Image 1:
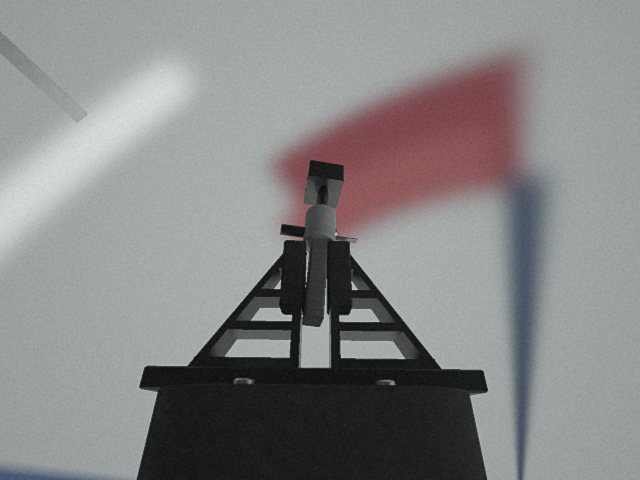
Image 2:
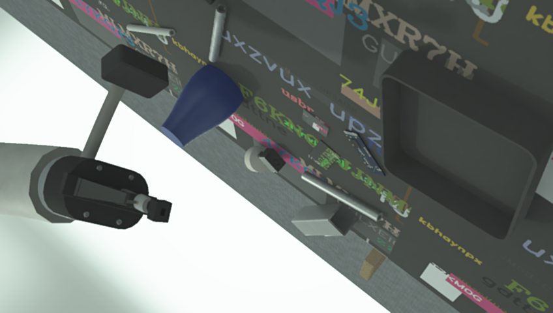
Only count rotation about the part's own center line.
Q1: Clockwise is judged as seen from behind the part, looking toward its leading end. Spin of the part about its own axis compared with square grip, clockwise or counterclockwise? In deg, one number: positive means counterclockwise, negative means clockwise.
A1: -7.9

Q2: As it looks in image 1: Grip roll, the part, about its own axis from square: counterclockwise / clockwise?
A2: clockwise

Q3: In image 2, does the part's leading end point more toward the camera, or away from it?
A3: toward
